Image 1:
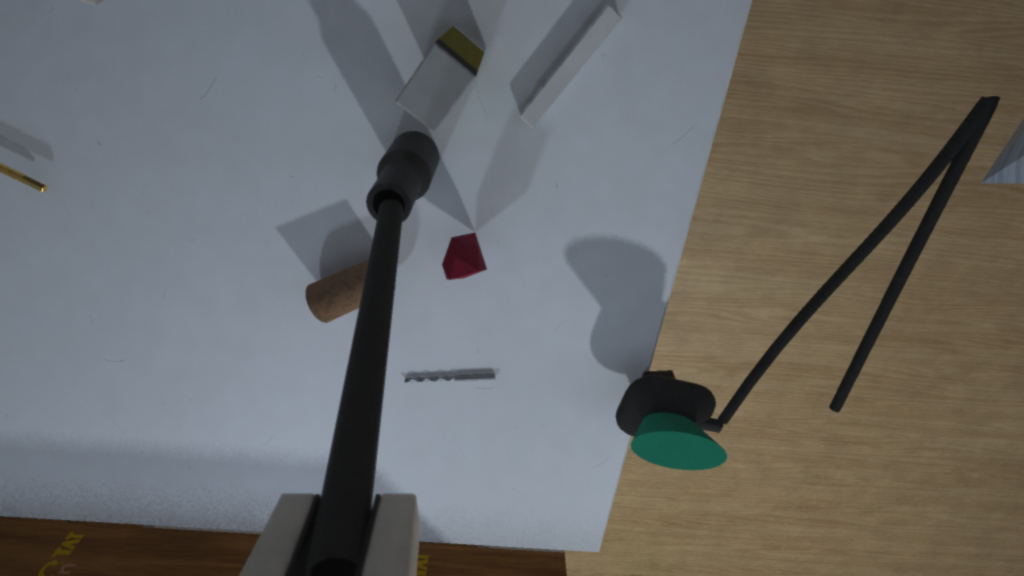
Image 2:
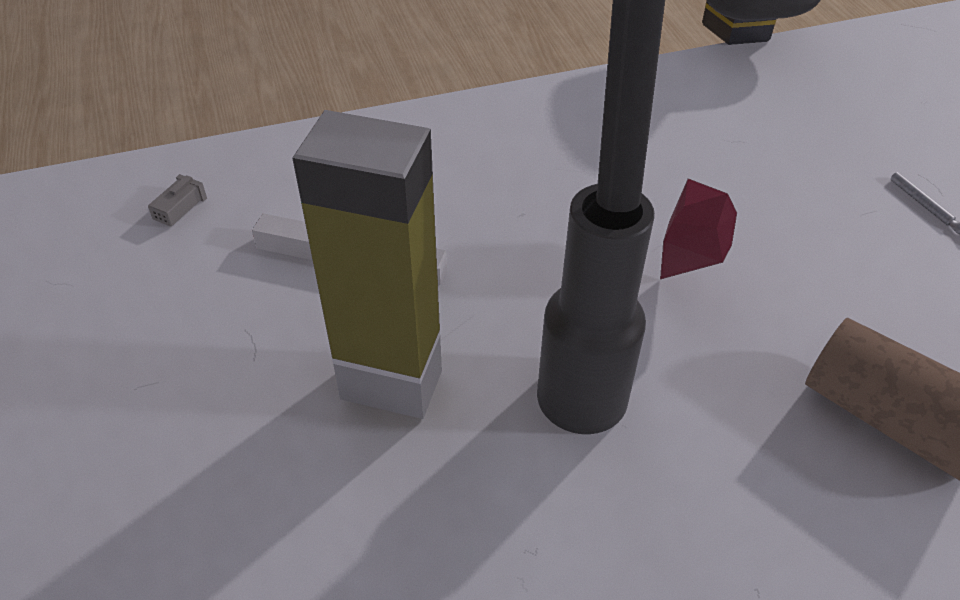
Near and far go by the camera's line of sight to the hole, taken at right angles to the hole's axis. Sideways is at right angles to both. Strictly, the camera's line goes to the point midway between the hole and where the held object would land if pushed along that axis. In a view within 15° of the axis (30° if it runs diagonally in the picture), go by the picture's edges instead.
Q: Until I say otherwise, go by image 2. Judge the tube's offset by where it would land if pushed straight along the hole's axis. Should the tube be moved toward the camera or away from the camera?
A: toward the camera
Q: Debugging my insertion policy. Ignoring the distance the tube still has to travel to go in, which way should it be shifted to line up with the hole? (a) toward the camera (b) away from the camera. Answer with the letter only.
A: a
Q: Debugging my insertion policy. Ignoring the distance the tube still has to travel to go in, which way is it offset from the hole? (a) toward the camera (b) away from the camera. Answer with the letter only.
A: b
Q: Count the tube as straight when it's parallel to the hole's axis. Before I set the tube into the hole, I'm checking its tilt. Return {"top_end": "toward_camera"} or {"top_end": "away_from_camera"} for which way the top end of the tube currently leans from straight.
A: {"top_end": "away_from_camera"}
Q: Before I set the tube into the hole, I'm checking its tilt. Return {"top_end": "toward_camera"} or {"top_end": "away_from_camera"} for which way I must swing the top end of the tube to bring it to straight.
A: {"top_end": "toward_camera"}
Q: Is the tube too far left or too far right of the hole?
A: right
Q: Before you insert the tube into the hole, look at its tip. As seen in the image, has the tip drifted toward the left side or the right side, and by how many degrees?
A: The right side, 3 degrees
